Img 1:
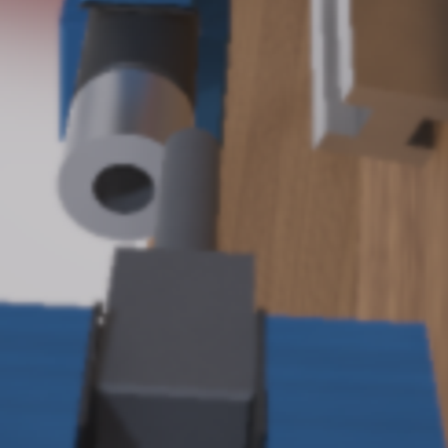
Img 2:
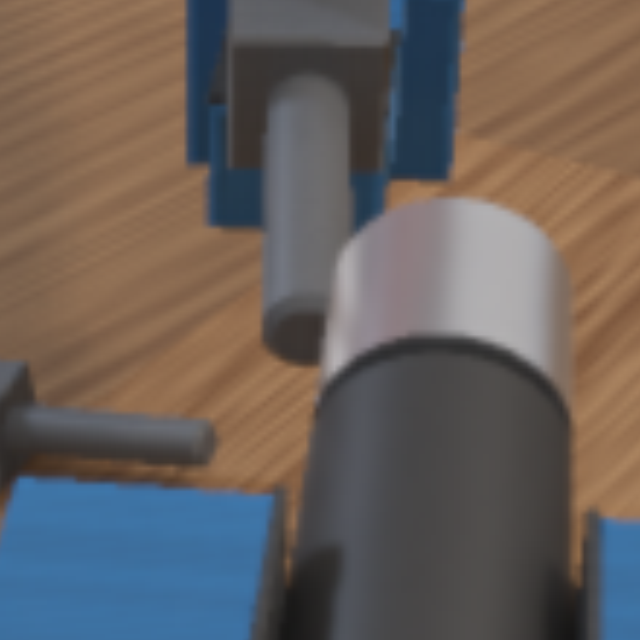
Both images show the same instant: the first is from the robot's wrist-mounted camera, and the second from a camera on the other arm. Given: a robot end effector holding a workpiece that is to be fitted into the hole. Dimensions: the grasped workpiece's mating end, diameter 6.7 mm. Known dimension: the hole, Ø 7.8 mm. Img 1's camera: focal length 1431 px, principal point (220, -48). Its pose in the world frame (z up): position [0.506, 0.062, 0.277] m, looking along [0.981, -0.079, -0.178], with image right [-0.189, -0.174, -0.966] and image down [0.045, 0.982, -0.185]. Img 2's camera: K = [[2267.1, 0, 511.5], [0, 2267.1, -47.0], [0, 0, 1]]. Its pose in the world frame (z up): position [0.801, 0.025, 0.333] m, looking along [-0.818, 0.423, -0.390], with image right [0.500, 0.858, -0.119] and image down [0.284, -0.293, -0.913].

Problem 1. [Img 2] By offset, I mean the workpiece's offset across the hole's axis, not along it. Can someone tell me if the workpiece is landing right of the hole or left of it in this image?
It's landing left of it.
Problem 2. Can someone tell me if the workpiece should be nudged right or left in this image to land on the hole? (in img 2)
It should be nudged right.
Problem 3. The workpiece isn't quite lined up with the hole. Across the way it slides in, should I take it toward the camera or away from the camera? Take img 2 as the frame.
toward
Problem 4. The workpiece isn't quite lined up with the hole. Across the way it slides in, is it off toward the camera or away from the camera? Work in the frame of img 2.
away
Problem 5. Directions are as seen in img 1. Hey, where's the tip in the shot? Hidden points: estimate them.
(192, 149)
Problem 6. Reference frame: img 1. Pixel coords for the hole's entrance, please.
(123, 189)
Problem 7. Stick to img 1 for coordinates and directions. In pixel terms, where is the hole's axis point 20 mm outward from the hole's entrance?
(110, 300)
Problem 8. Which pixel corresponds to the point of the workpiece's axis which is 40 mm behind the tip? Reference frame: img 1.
(176, 371)
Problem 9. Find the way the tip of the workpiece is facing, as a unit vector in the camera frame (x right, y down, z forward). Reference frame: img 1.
[0.02, -0.37, 0.93]
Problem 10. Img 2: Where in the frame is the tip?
(307, 337)
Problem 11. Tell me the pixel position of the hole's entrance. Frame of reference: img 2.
(452, 298)
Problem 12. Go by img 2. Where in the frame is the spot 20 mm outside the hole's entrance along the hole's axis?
(464, 137)
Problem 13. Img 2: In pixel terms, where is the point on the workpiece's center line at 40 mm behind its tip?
(307, 44)
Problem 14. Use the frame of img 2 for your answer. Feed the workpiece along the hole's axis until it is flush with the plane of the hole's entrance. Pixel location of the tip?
(300, 382)
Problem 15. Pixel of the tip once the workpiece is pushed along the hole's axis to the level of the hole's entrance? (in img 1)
(194, 124)
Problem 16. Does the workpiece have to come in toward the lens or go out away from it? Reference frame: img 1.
out
